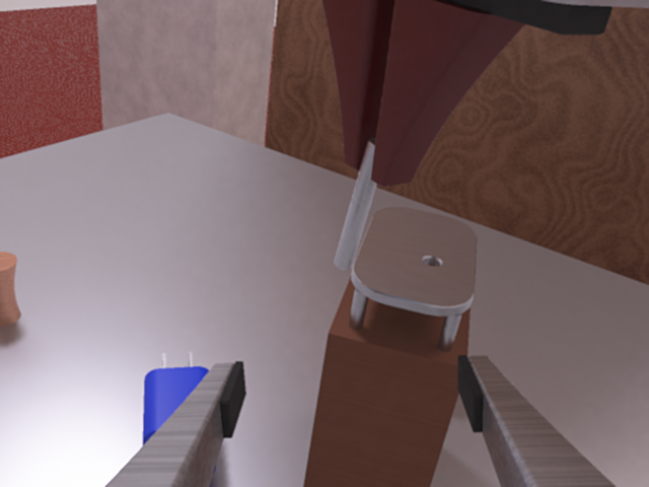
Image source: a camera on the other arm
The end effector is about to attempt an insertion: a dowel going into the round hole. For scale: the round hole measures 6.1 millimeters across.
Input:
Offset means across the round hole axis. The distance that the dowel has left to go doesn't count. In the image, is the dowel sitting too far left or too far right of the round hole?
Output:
Left
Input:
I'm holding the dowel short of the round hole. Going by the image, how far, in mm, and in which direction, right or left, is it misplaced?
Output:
29 mm, left
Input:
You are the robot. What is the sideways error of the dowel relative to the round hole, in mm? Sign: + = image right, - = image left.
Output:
-29 mm
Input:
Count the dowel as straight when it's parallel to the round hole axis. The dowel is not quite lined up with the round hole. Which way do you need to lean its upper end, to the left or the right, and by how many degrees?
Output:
To the left, 6.0°
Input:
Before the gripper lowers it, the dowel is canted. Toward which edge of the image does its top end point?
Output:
Right
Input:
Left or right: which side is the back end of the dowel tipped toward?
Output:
Right
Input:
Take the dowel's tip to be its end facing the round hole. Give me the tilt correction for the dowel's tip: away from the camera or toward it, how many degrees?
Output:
Toward the camera, 6.4°
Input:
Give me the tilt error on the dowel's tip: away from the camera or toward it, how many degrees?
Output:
Away from the camera, 6.4°
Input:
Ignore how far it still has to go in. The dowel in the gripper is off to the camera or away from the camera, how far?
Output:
To the camera, 30 mm.
